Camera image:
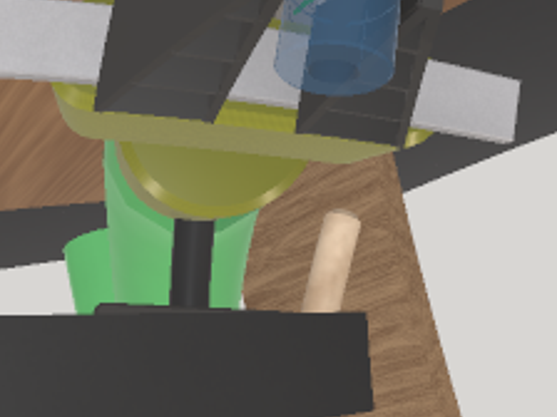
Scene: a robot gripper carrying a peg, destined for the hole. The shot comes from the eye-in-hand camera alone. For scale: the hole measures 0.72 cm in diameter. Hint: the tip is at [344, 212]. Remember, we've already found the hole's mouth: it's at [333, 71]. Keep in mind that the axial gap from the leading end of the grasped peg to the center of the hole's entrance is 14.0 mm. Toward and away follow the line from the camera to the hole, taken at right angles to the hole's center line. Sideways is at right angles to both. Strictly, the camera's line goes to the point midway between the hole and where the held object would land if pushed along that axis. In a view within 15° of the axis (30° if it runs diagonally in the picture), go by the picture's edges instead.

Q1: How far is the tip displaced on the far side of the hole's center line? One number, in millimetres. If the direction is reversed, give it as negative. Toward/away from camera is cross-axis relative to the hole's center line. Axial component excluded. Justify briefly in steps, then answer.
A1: Tip at [344, 212], hole at [333, 71]
Gap along the axis ≈ 14.0 mm
Pushed straight in, it lands at [350, 127]
Its miss has a component of 54.7 px away from the camera
Scale that way ≈ 2.79 px/mm
Offset = 54.7 / 2.79 = 19.6 mm
Answer: 19.6
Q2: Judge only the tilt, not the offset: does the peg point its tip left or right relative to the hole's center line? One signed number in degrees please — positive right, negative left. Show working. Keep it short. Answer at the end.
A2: Tip at [344, 212]
10 mm back along its center line: [328, 275]
If it were straight, that would be at [341, 277]
The difference has a component of 13.3 px left
At about 6.51 px/mm, that's 13.3 / 6.51 = 2.0 mm
Its rear end leans asin(2.0 / 10) = 12° that way, so its tip points right
Answer: 12
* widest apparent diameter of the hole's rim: 52 px
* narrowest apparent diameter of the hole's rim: 24 px
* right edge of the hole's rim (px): [359, 73]
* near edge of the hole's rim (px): [334, 59]
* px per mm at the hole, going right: 7.4
